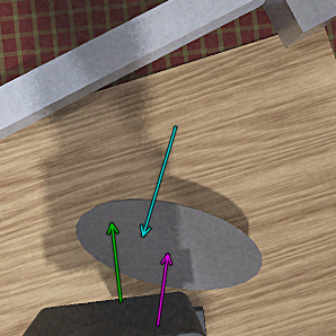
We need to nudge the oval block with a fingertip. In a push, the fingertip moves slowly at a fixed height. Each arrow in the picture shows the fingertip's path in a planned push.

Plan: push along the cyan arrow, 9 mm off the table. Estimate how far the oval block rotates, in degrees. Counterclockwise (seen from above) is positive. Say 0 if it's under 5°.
27

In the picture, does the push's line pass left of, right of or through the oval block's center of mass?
Left of it

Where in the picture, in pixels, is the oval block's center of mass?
(167, 241)

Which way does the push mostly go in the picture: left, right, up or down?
down

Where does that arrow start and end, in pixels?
From (175, 127) to (143, 235)
